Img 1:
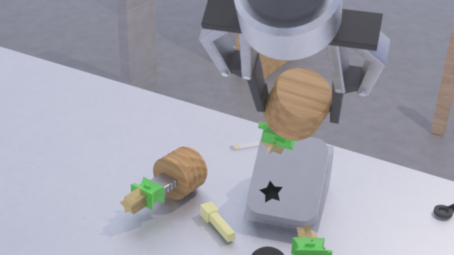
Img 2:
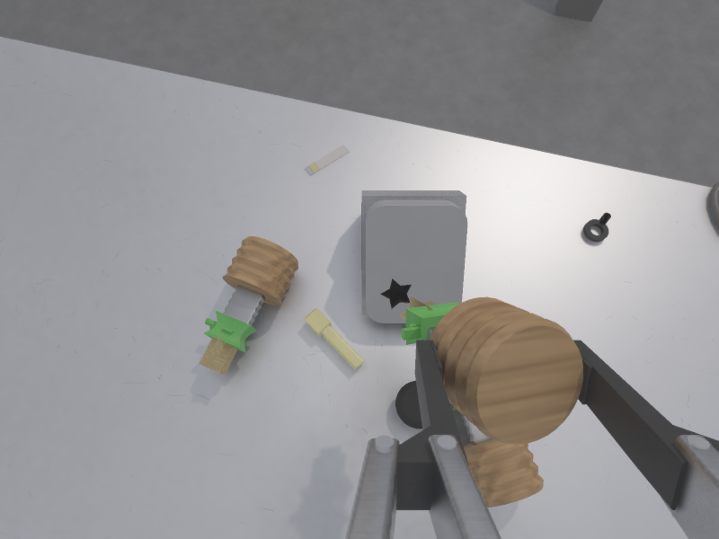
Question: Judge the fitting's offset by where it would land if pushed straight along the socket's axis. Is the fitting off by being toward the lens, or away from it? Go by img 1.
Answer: Away from the lens, 14.8 mm.
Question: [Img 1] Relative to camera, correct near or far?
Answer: Near
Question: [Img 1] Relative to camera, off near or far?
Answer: Far
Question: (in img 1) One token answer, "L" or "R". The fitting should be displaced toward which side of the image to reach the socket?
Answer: L
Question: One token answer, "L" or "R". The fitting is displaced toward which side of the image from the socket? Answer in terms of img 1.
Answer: R
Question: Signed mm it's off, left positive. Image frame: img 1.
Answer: -10.3 mm
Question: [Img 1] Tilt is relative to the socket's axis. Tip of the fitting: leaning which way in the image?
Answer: Left
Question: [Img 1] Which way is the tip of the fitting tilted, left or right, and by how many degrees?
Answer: Left, 19 degrees
